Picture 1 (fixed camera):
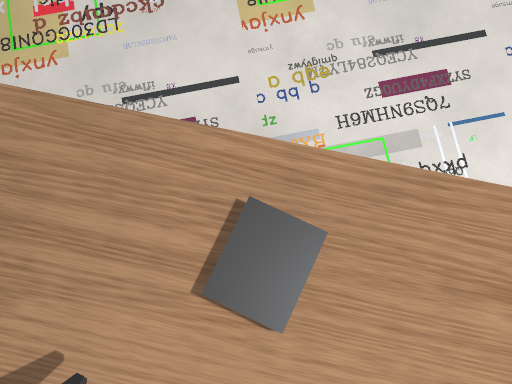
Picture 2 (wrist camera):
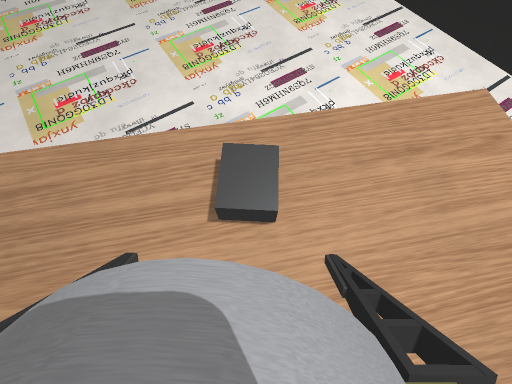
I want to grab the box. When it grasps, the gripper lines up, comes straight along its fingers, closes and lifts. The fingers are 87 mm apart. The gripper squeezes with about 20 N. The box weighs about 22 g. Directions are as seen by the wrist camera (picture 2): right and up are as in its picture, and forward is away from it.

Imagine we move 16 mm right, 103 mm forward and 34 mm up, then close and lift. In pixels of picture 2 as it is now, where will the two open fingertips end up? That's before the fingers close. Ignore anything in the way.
[211, 187] and [310, 188]

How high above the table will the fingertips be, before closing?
15 mm

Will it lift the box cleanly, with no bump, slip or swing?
Yes

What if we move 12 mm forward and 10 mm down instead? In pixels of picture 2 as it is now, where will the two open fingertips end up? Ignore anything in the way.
[149, 270] and [318, 272]
